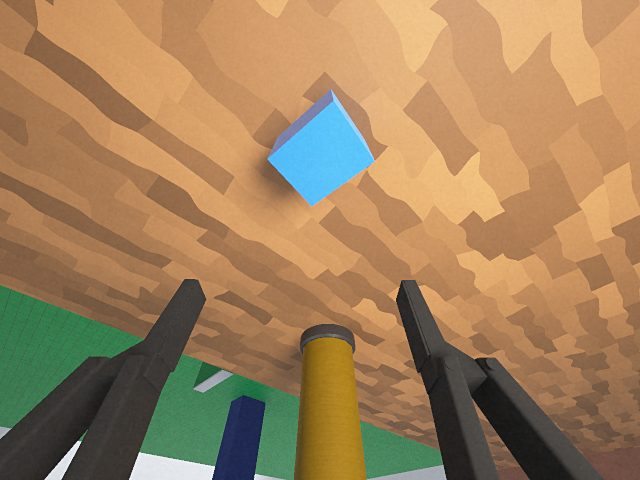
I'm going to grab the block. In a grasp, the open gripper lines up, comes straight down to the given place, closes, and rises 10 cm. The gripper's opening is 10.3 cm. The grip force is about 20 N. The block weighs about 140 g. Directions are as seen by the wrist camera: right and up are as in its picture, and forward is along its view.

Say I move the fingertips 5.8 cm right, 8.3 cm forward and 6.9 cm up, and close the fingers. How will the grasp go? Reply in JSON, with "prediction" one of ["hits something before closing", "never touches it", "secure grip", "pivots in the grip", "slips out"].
{"prediction": "hits something before closing"}
